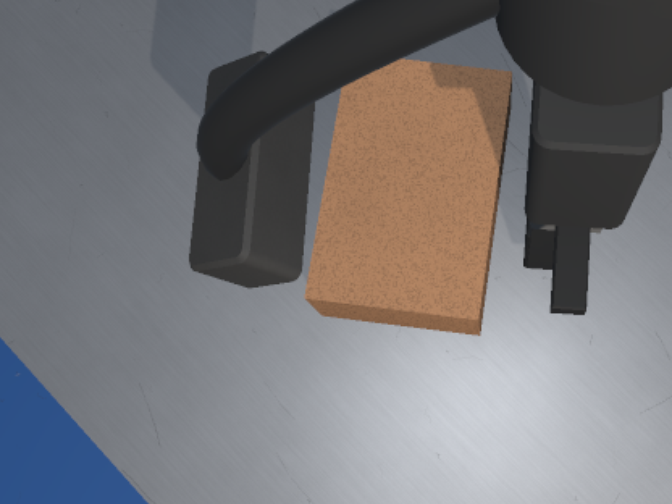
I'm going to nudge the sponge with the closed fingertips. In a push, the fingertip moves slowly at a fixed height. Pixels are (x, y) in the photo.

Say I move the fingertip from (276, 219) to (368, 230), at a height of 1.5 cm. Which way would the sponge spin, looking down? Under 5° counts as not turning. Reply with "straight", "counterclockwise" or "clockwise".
counterclockwise
